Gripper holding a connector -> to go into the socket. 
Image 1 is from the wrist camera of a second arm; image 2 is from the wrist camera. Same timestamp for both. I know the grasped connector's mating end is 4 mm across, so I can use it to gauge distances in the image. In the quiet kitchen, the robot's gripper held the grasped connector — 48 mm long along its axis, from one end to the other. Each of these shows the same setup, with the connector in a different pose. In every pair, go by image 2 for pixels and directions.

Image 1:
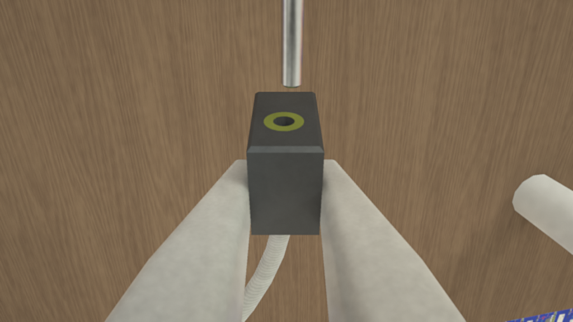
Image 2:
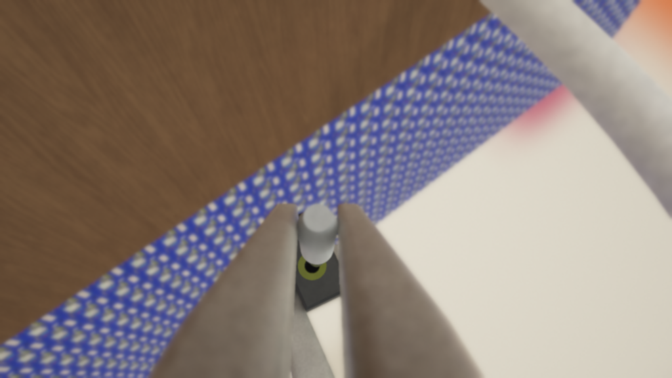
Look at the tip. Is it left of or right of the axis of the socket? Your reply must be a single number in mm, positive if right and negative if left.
1.2

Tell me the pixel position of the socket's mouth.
[312, 265]

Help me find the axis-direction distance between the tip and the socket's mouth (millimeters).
7.4 mm

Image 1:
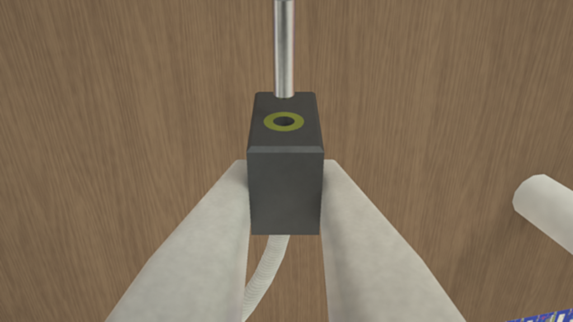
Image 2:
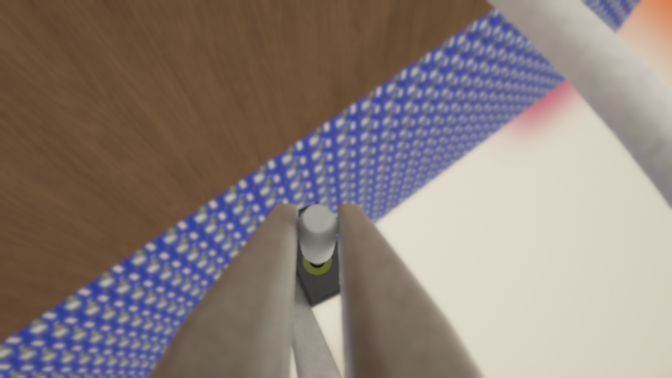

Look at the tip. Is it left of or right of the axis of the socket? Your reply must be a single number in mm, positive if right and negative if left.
0.1

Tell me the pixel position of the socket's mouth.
[317, 260]

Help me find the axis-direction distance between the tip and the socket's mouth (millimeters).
5.3 mm

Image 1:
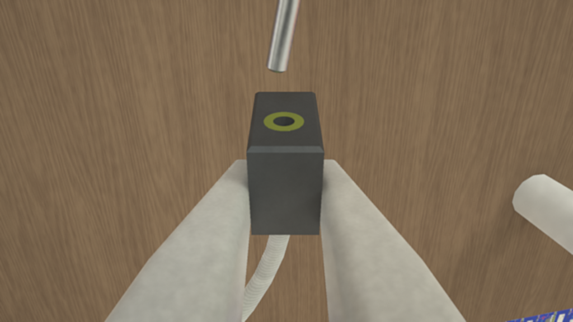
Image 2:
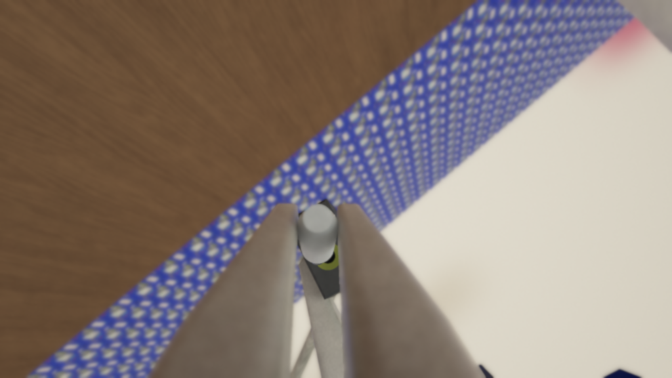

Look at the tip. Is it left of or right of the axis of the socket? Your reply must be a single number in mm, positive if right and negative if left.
-1.2

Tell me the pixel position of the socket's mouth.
[327, 256]

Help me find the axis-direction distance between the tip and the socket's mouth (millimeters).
10.5 mm

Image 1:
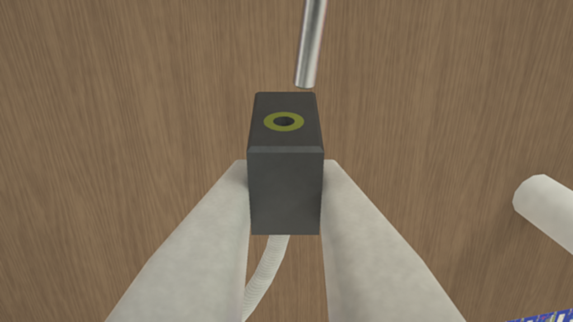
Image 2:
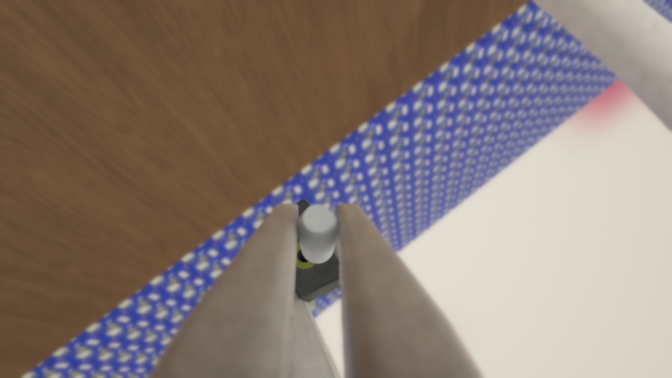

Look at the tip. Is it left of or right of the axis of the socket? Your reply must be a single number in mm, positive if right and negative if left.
4.8

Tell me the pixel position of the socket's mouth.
[304, 255]

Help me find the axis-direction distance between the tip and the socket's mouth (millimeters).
9.1 mm
